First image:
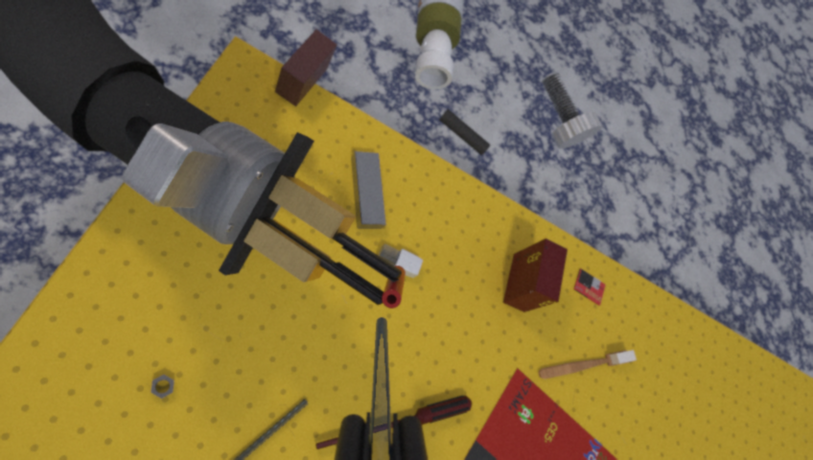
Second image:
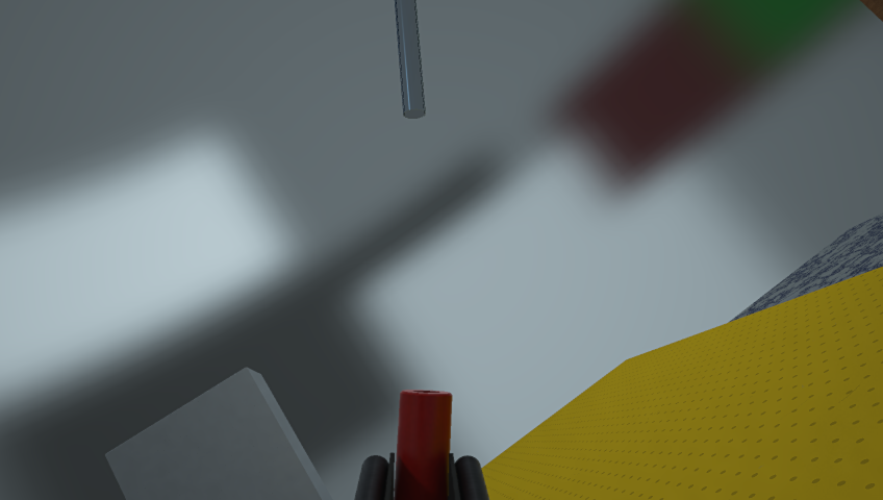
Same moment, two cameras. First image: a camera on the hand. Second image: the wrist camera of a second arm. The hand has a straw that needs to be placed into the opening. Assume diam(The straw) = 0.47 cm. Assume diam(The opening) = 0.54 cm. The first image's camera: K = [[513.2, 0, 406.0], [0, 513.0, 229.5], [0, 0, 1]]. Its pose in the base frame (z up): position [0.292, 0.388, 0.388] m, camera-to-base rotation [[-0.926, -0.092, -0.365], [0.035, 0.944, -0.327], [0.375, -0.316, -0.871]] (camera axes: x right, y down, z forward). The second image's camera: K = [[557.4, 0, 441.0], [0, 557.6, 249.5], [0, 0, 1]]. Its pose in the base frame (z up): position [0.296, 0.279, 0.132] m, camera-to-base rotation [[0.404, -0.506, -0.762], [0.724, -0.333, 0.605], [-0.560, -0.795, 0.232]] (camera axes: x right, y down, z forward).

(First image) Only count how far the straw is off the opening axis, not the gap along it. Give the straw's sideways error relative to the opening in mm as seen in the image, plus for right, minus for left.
-2.0 mm

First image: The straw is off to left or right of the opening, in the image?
Left

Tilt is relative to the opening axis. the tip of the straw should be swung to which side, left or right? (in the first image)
right

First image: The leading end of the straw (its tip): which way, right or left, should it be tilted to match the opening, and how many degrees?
Right, 3°

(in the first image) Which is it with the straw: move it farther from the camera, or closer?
Move it farther from the camera, 6.5 mm.

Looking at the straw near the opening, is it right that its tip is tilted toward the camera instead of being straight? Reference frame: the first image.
No

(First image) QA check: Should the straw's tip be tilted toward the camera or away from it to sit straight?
The tip should be tilted 7° toward the camera.
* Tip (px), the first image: (381, 322)
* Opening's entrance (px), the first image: (391, 299)
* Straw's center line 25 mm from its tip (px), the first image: (381, 338)
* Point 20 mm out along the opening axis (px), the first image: (388, 311)
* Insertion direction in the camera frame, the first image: [0.04, -0.16, 0.99]
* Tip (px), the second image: (414, 114)
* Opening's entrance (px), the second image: (426, 391)
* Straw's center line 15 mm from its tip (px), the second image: (409, 48)
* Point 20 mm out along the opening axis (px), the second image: (431, 290)
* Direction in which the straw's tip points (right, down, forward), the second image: [0.08, 0.98, -0.19]
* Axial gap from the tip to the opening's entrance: 56.2 mm
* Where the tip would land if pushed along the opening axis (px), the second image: (397, 391)
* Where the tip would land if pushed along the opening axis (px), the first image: (390, 286)
